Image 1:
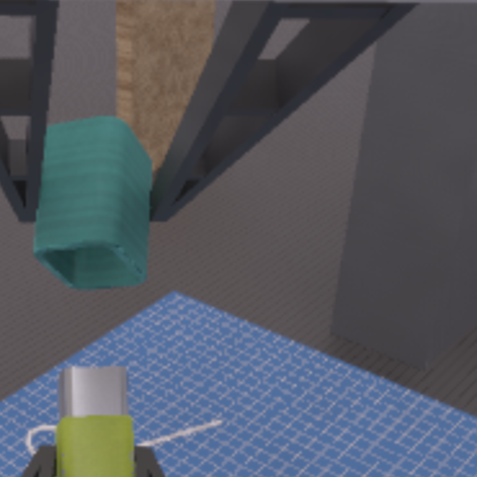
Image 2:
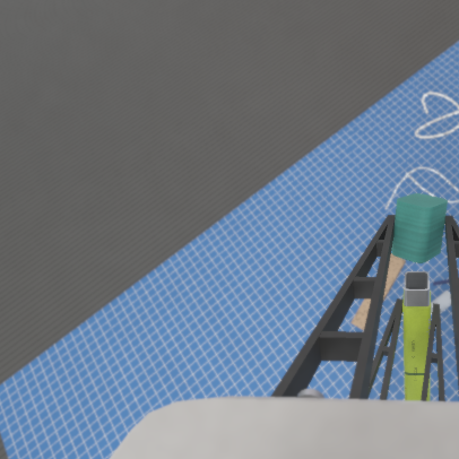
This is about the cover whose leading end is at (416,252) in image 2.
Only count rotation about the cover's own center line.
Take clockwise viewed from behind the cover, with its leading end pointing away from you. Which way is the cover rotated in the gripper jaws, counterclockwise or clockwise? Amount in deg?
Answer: clockwise, 27°
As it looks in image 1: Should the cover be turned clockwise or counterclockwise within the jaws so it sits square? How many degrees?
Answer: clockwise, 27°
